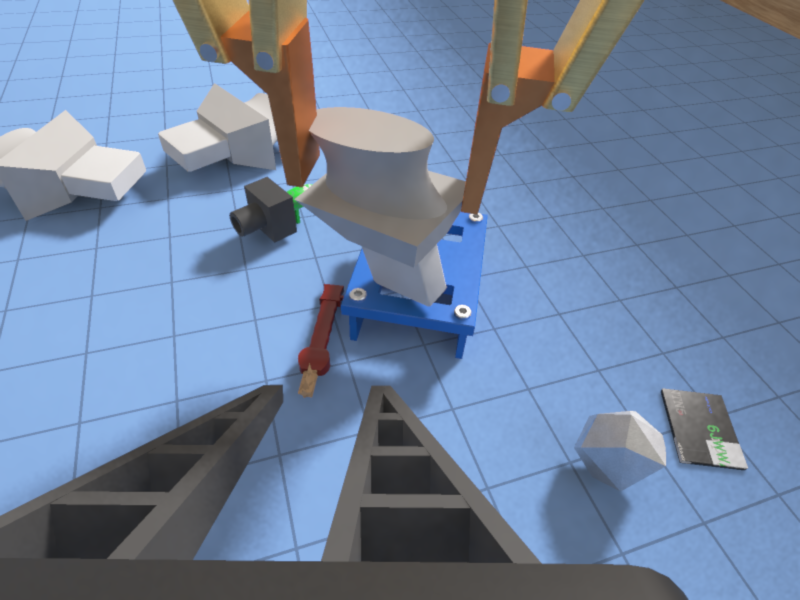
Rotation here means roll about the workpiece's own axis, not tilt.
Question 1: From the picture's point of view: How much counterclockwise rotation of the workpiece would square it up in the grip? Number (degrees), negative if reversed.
29
